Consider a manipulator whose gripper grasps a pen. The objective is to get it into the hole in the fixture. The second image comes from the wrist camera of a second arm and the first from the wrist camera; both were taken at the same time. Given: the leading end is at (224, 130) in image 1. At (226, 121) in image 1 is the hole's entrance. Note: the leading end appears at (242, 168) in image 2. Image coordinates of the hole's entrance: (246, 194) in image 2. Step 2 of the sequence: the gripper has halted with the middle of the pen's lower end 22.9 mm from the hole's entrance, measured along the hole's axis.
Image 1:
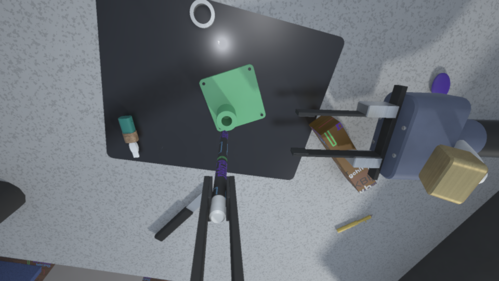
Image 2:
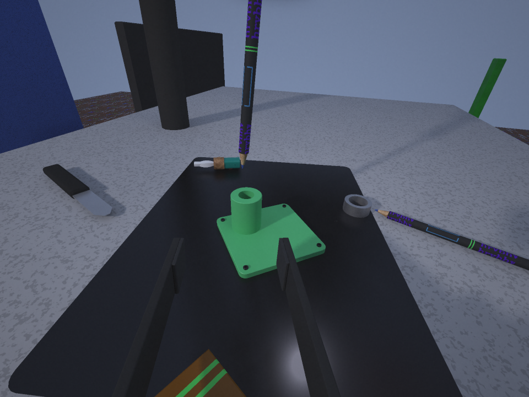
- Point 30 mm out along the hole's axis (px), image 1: (227, 130)
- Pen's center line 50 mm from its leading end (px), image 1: (223, 146)
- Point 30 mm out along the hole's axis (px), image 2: (246, 161)
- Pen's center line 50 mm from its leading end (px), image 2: (247, 101)
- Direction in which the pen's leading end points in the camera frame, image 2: [-0.11, 0.86, 0.49]
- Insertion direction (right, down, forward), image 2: [-0.03, 0.85, 0.53]
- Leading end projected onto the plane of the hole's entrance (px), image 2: (242, 193)
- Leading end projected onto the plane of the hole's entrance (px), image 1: (224, 123)

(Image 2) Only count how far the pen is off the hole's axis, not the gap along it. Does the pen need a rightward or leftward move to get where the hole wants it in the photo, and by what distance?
Rightward, 2.9 mm

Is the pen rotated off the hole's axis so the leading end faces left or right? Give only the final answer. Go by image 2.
Left

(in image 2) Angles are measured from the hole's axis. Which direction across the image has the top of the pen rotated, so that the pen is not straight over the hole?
Right

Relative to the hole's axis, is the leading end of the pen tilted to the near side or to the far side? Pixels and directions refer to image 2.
Near side

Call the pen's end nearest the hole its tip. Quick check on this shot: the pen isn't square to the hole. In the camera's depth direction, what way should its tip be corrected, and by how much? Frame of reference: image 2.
Away from the camera, 2°
